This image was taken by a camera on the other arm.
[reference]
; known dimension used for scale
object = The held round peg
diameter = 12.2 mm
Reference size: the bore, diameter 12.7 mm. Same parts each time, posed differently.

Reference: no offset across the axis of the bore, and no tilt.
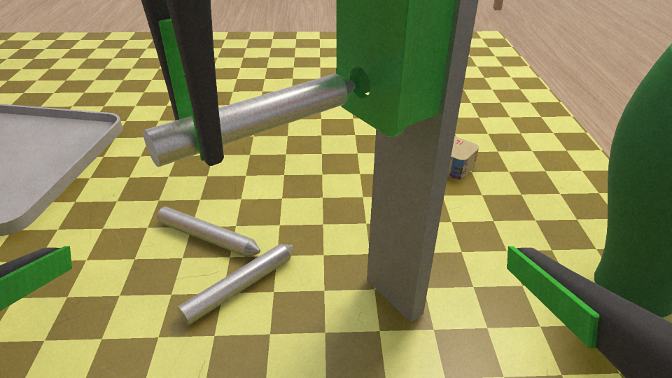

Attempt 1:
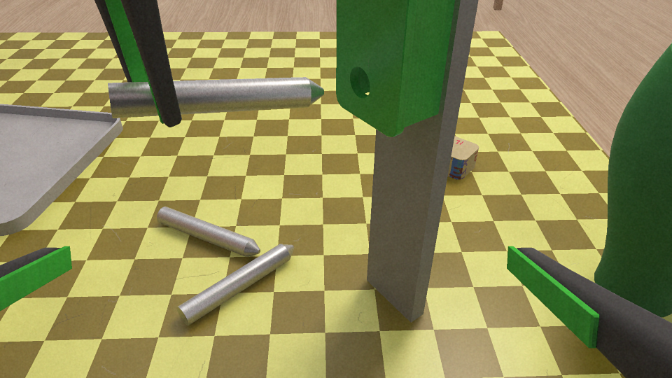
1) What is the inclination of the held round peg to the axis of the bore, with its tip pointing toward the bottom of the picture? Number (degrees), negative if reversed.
14

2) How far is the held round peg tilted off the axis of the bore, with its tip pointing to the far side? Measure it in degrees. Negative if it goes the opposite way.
-9

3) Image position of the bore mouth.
[359, 82]

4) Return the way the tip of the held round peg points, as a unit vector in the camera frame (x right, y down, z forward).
[0.92, -0.12, 0.38]

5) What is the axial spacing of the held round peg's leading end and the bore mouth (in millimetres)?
8.4

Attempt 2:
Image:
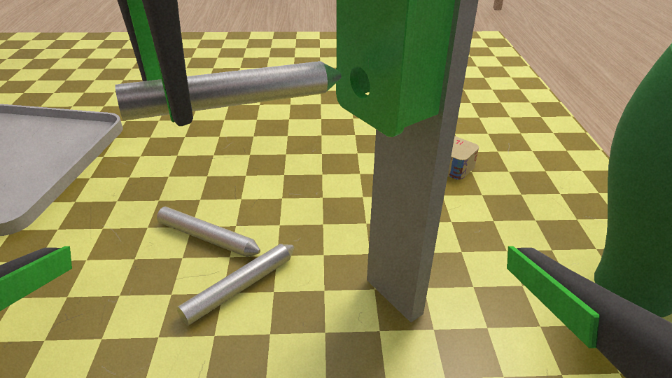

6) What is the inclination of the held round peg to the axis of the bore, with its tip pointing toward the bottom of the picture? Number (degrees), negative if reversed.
9

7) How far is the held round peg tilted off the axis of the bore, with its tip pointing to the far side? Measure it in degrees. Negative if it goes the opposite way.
-13

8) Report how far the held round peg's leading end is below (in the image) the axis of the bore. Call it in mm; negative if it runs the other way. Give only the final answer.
-4.9

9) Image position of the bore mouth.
[359, 82]

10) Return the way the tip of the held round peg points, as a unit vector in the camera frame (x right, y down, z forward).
[0.93, -0.19, 0.31]

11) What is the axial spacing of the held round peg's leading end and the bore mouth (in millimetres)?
6.9

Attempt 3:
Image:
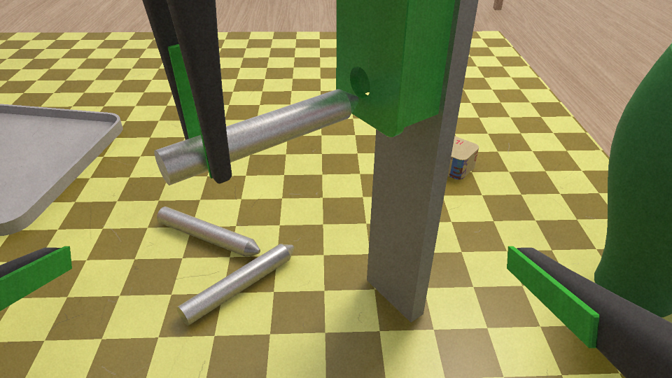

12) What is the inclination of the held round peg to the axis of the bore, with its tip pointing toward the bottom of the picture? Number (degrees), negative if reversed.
-1

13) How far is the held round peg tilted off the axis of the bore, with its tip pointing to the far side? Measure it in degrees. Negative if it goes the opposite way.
-1

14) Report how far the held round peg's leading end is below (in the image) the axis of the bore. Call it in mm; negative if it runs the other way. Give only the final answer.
5.7

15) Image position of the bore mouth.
[359, 82]

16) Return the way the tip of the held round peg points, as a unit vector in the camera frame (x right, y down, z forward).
[0.80, -0.37, 0.47]

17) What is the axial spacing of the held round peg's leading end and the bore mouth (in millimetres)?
1.5

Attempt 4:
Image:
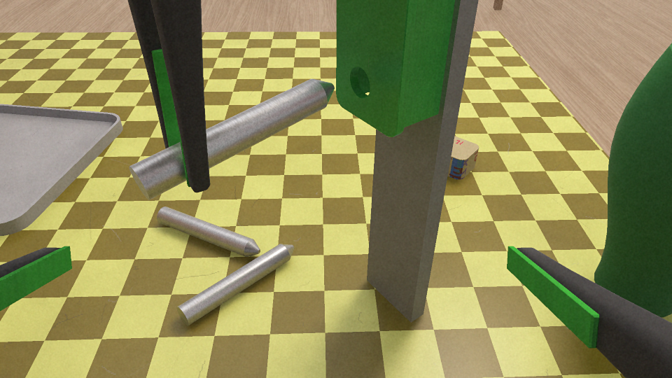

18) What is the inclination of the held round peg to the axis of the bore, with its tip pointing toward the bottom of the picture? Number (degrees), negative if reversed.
-8

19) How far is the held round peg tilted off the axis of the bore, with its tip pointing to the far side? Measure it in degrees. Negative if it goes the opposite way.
-1

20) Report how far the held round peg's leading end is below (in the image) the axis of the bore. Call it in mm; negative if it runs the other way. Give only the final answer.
-1.8

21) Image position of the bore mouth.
[359, 82]

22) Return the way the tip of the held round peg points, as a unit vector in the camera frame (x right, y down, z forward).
[0.76, -0.48, 0.44]

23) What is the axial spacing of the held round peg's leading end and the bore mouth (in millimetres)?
10.5

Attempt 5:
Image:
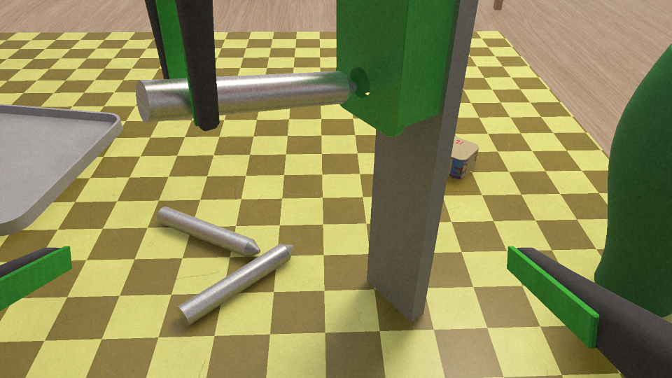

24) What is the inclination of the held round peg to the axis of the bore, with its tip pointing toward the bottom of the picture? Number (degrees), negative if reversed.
10

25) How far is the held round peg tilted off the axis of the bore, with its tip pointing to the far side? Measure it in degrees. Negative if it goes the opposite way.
5

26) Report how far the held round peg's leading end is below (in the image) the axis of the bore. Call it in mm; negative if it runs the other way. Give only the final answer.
0.8

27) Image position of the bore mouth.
[359, 82]

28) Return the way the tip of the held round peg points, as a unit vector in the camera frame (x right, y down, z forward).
[0.79, -0.18, 0.59]

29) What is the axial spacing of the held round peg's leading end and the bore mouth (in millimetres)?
4.2
